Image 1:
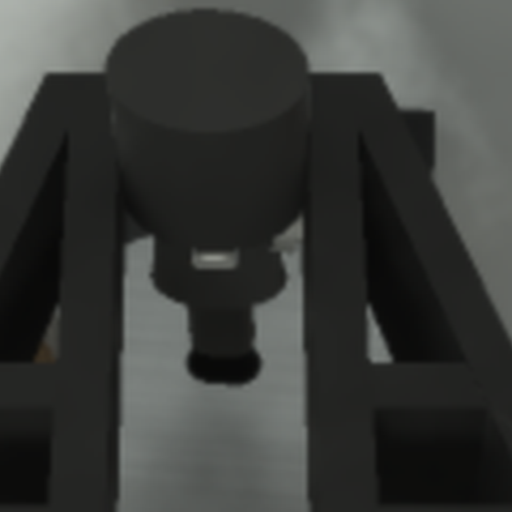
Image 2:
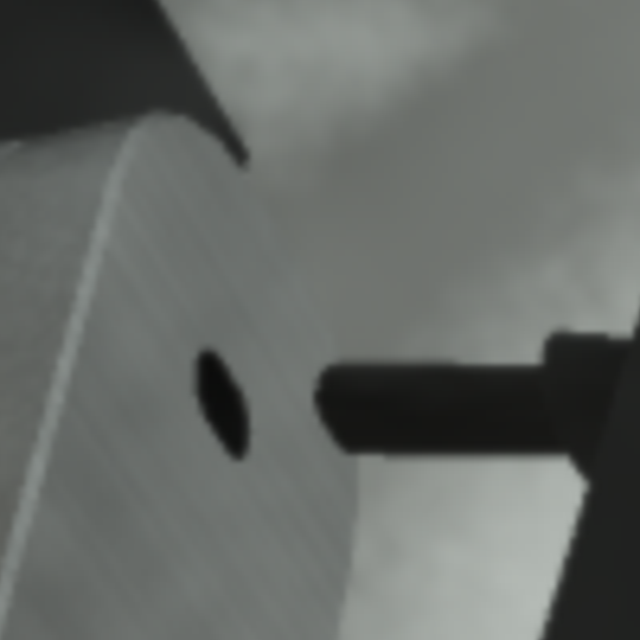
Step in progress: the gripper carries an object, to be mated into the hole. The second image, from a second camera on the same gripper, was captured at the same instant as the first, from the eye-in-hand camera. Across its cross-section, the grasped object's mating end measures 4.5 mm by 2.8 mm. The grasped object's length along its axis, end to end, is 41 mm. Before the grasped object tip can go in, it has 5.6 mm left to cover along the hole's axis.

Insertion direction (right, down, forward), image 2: [-0.96, 0.17, 0.22]
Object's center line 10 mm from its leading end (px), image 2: (551, 411)
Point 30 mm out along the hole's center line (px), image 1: (225, 93)
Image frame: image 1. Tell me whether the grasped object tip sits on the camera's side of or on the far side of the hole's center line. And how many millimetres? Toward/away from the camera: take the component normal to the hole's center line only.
Camera's side, 1.6 mm
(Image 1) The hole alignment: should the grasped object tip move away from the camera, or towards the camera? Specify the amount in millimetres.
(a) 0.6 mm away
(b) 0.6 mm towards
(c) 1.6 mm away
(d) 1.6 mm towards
c
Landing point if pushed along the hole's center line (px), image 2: (217, 431)
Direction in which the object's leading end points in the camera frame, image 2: [-0.92, 0.00, 0.38]
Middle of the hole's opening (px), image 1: (223, 362)
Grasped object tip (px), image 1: (222, 337)
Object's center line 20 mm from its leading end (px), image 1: (215, 224)
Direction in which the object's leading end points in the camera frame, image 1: [0.02, 0.43, 0.90]
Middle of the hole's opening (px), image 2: (223, 403)
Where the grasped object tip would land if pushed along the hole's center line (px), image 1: (222, 381)
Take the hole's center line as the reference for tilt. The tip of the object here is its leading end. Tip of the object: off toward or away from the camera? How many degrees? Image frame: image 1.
Away, 13.5°
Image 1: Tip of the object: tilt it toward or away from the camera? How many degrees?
Toward, 13.5°
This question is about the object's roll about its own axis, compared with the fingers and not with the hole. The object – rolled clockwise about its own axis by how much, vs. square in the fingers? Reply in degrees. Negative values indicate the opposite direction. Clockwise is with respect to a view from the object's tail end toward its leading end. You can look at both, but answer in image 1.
+2.6
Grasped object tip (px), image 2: (339, 409)
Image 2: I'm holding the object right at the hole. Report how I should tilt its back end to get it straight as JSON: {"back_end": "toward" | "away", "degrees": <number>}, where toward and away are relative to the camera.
{"back_end": "away", "degrees": 9.8}
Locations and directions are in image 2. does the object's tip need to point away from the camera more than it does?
no
